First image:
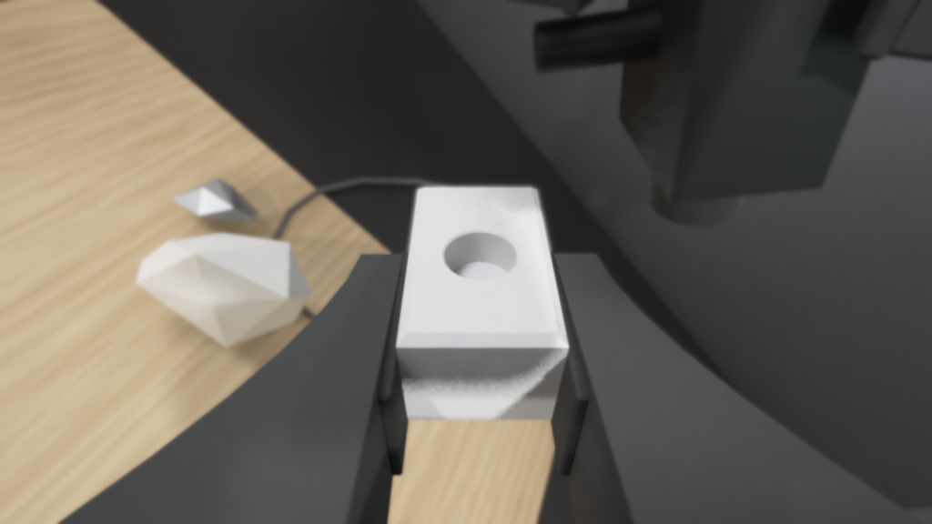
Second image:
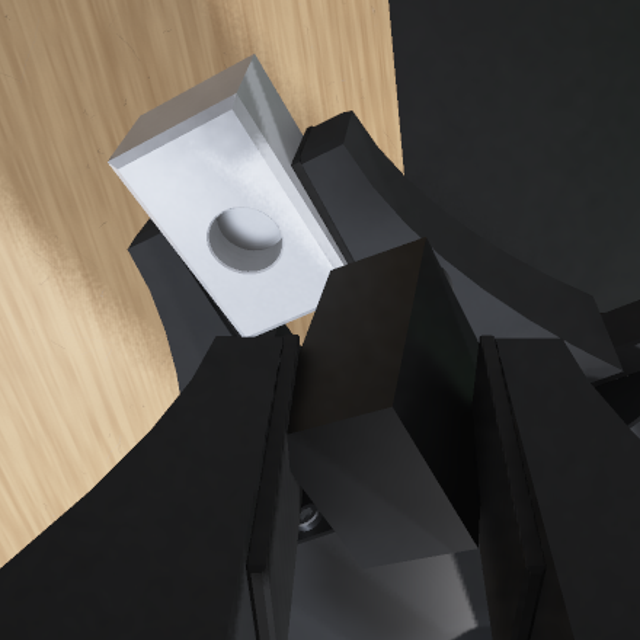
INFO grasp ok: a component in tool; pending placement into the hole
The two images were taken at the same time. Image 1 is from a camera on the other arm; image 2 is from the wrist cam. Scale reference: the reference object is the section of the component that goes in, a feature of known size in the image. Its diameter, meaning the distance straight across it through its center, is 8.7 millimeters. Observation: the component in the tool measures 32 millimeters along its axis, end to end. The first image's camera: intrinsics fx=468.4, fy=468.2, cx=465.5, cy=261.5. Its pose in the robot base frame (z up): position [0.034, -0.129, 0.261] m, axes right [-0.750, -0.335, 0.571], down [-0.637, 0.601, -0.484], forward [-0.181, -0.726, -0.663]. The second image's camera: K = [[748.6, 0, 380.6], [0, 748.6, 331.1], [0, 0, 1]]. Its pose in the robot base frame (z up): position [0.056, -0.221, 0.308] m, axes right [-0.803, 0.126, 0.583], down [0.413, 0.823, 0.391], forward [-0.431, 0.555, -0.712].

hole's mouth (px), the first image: (480, 253)
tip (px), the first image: (692, 202)
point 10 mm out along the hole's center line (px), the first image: (482, 192)
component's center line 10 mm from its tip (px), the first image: (711, 107)
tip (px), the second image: (417, 287)
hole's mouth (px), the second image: (245, 241)
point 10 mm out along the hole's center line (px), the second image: (233, 281)
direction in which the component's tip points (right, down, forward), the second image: [0.15, -0.60, 0.79]
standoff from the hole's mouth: 14.4 mm
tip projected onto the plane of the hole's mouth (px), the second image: (413, 228)
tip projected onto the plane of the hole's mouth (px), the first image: (654, 298)
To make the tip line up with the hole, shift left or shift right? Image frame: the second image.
left
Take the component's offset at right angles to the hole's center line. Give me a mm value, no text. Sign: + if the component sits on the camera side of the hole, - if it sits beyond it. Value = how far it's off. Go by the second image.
5.2
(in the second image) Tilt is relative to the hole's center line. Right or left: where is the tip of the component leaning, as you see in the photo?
right
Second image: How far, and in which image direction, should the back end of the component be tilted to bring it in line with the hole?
8° to the right
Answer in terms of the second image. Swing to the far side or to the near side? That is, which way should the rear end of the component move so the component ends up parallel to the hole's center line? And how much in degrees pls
2 degrees to the near side
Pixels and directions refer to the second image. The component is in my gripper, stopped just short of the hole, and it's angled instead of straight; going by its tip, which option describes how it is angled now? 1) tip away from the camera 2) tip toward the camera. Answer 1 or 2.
2
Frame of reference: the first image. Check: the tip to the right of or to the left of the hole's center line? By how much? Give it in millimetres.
22.8 mm right
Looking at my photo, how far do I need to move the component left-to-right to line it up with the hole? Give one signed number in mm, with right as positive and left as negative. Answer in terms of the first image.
-22.8 mm
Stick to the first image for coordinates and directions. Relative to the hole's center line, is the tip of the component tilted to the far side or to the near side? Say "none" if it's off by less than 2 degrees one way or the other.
none
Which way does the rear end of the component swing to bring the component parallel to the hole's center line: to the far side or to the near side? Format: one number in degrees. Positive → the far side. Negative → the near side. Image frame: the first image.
-1
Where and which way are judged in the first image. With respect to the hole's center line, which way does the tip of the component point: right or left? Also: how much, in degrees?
8 degrees right
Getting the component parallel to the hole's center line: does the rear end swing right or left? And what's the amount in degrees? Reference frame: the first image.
8 degrees right
